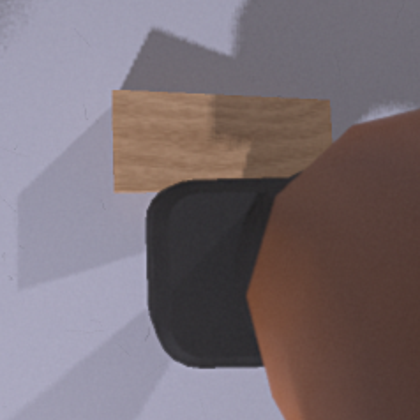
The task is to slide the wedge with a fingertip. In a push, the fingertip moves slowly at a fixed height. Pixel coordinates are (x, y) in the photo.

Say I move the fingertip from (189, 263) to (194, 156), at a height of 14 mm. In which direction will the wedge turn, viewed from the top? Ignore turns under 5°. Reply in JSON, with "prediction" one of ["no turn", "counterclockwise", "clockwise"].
{"prediction": "no turn"}
